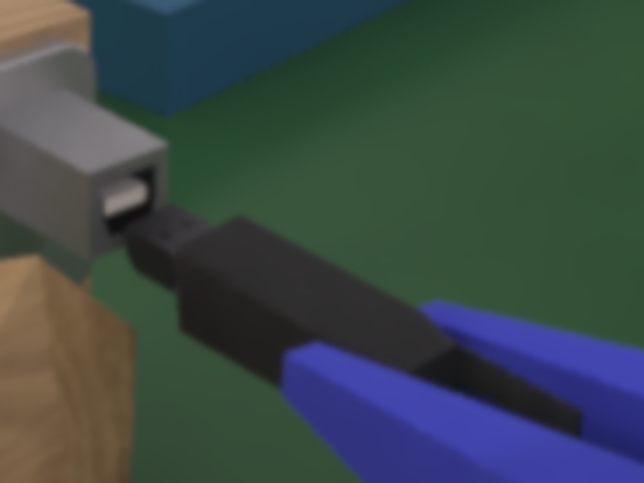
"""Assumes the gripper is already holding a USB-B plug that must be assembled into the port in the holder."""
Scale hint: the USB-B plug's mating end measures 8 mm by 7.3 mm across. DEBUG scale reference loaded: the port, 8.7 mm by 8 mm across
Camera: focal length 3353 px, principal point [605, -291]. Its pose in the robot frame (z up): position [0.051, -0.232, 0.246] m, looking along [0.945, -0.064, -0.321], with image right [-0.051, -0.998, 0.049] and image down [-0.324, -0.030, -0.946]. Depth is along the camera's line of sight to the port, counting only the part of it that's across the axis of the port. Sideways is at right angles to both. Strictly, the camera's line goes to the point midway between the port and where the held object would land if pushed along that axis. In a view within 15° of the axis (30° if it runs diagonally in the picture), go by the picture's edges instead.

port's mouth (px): [128, 202]
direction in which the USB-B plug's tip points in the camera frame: [-0.72, -0.26, 0.64]

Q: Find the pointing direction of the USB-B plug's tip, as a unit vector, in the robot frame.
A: [0.72, 0.69, 0.00]
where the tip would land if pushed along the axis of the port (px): [148, 238]

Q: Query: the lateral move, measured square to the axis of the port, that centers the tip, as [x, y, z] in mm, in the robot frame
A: [-2.3, 2.4, 6.3]
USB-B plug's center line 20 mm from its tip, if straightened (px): [251, 295]
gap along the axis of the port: 0 mm
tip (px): [149, 238]

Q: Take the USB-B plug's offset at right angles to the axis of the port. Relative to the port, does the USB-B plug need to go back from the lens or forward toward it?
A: Forward toward the lens, 7 mm.

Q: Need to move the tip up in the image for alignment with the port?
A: yes
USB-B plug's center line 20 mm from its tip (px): [251, 295]

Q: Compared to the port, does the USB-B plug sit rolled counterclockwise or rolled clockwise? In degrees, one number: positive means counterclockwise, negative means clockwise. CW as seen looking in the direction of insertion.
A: 5.6
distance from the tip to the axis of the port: 7 mm
